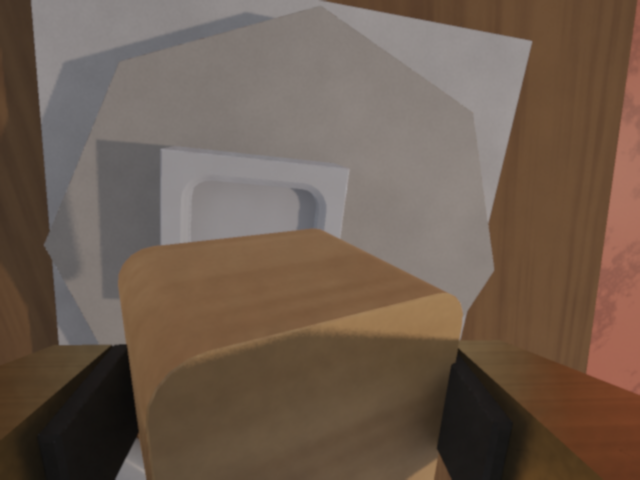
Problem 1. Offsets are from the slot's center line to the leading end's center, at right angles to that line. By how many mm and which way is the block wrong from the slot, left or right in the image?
2 mm left

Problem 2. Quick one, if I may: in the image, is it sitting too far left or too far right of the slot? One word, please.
left

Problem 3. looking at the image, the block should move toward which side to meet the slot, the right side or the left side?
the right side

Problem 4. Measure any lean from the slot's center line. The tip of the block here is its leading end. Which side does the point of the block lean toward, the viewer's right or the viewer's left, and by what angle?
The viewer's left, 20°

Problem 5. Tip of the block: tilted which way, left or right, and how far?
20° to the left

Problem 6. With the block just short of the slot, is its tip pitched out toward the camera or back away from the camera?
Out toward the camera

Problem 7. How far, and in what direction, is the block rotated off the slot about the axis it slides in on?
5 degrees counterclockwise

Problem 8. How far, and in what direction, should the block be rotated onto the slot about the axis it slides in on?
5 degrees clockwise

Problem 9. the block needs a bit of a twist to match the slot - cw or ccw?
cw
